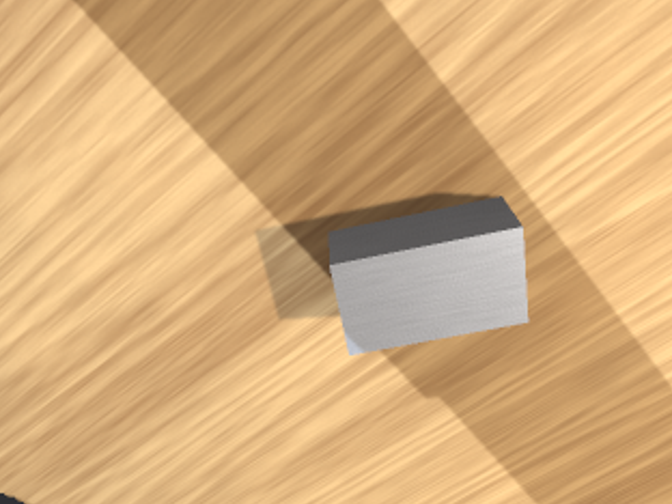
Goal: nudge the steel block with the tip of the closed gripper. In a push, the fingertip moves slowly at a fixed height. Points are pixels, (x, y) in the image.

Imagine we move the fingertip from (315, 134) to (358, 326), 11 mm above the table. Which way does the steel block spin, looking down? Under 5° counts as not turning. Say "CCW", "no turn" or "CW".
CCW

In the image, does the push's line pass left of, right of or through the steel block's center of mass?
Left of it

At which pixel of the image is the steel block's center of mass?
(425, 275)

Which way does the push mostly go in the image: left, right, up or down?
down
